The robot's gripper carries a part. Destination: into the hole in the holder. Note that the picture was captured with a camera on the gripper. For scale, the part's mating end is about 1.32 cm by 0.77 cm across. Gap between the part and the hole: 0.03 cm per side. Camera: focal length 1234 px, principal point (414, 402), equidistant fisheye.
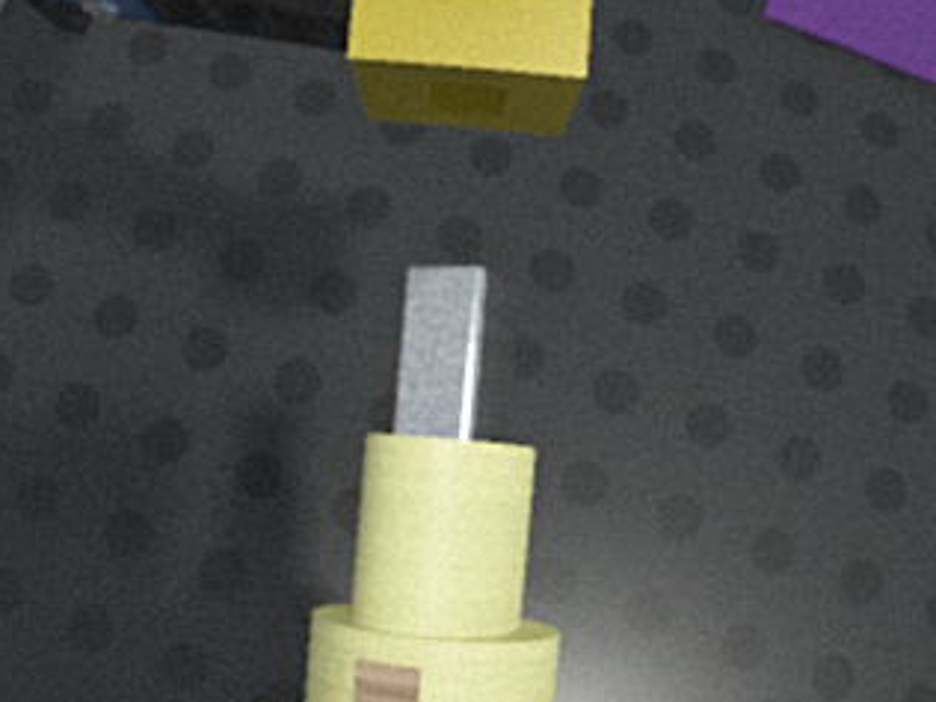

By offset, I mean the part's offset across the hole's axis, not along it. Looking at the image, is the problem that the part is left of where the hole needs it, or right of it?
It's right of it.

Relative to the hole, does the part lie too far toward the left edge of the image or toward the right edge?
It lies too far toward the right edge.

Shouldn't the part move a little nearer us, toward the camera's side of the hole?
No

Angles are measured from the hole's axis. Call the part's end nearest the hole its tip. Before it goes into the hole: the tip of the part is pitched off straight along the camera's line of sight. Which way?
Away from the lens

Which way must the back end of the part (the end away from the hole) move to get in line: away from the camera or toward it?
Away from the camera
